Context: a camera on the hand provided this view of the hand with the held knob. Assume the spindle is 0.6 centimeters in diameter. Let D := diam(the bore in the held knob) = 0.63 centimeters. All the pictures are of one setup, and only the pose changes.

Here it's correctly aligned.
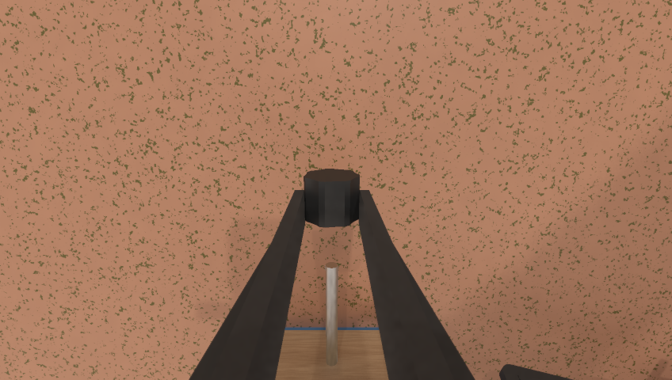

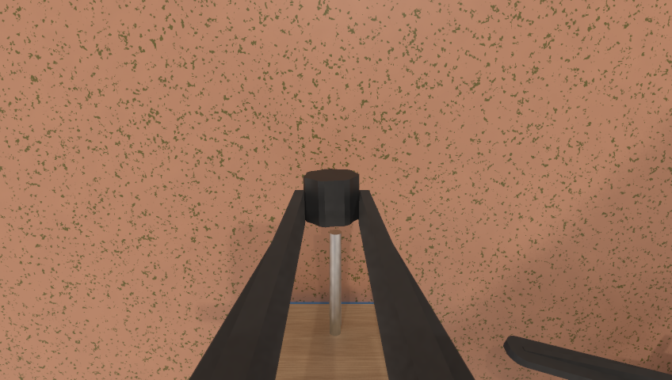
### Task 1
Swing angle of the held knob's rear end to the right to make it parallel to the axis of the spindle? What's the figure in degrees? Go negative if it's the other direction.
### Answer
1
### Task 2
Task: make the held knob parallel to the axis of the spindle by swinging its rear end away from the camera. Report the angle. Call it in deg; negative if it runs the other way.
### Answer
-1
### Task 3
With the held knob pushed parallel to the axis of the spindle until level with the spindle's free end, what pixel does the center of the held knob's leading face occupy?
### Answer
[332, 235]

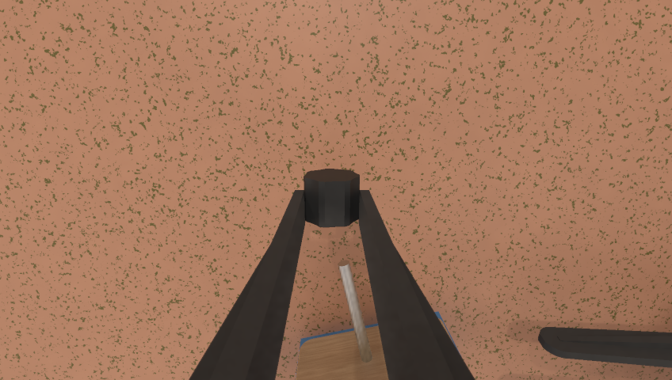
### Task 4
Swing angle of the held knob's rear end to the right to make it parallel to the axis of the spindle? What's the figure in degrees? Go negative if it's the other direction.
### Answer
-13
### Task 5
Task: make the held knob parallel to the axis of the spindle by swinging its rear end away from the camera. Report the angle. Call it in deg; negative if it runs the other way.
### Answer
3
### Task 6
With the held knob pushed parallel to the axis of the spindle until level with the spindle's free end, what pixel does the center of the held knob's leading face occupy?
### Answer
[344, 267]

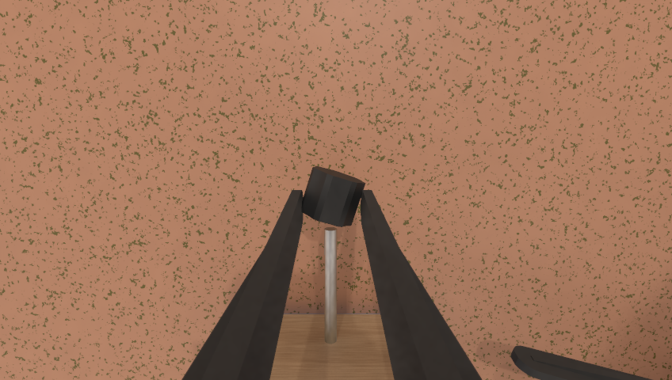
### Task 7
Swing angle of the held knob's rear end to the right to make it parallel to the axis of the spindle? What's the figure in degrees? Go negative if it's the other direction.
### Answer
-18
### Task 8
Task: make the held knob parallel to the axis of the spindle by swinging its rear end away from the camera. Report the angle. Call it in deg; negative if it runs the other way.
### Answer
0
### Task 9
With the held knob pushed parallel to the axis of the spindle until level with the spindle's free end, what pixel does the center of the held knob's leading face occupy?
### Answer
[325, 230]

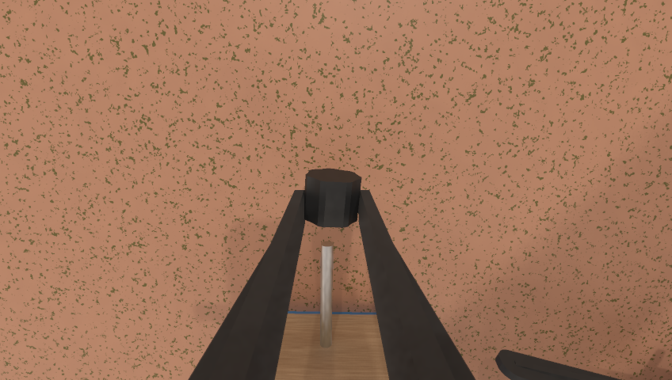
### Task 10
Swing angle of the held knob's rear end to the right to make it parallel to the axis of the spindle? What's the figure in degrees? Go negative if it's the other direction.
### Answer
-3
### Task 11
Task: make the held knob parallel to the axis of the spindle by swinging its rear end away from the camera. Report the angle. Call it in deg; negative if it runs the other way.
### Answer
0
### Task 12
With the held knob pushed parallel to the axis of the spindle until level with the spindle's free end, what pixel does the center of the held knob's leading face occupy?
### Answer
[329, 244]

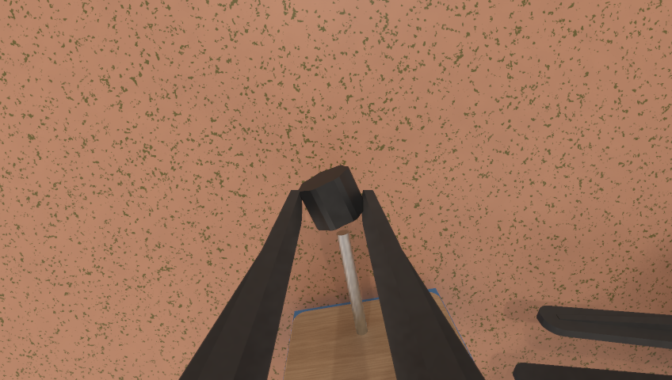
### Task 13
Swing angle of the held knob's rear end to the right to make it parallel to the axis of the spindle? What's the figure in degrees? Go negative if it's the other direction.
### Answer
14
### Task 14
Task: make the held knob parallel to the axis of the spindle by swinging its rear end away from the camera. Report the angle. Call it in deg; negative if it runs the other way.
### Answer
0
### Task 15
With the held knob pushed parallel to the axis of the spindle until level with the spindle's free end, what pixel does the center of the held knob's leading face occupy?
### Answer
[344, 234]

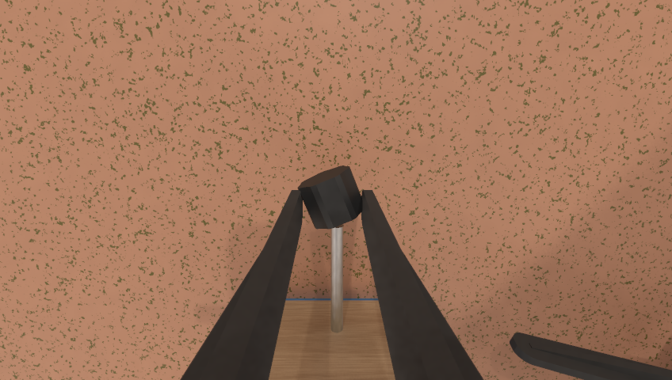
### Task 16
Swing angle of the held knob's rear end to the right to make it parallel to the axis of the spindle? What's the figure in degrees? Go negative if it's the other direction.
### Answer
22
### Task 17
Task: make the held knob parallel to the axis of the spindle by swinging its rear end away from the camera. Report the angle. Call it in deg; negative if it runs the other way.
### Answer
-2
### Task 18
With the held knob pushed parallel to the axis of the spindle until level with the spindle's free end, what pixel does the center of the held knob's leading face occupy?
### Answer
[339, 225]

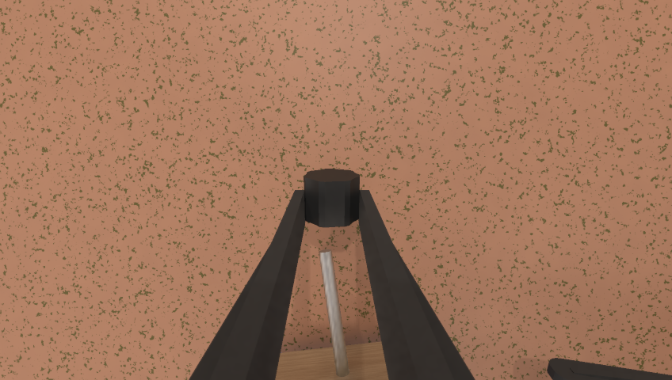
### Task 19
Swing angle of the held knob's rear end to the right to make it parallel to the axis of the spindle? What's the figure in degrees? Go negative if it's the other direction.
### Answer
-7
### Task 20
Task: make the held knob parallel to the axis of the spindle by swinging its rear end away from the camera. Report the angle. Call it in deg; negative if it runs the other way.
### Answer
14
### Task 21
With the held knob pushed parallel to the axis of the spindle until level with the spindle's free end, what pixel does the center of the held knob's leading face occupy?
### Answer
[336, 247]
